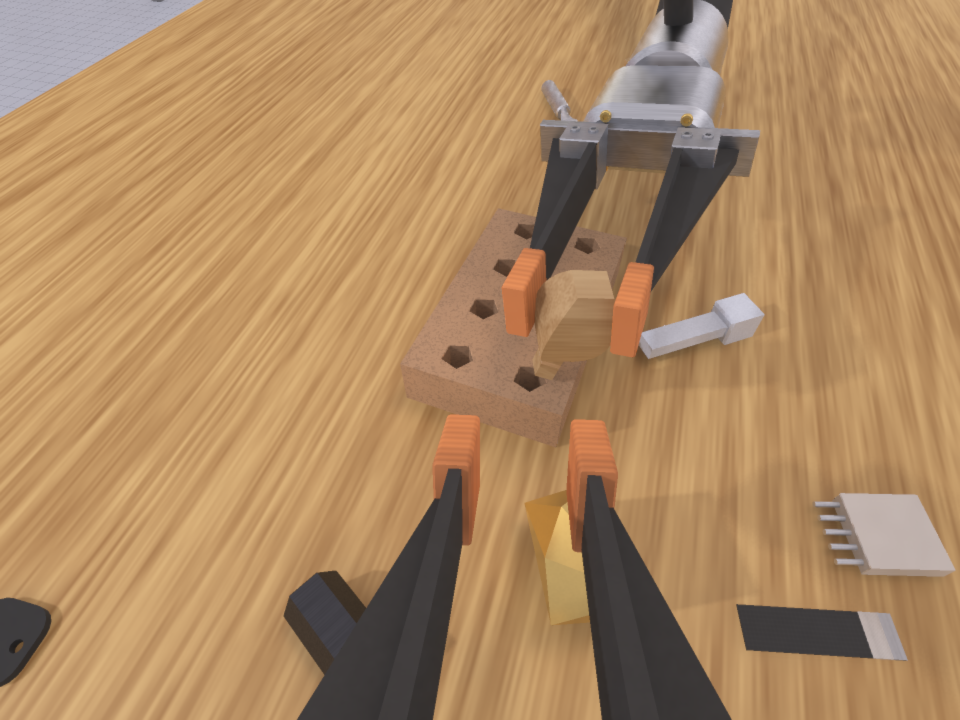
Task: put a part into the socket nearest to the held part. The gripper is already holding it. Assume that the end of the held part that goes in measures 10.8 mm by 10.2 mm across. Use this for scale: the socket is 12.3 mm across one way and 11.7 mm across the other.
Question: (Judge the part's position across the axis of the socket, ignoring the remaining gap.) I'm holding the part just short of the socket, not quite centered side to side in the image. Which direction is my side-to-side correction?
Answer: Leftward.
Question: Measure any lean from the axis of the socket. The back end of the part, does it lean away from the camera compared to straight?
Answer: No
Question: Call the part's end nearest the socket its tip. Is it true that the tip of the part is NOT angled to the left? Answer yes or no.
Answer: no
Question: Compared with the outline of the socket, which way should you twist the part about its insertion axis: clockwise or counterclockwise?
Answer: Twist it clockwise.
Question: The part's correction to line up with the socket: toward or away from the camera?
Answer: Toward
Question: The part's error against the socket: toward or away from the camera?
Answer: Away
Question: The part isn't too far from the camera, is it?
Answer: Yes, it is.
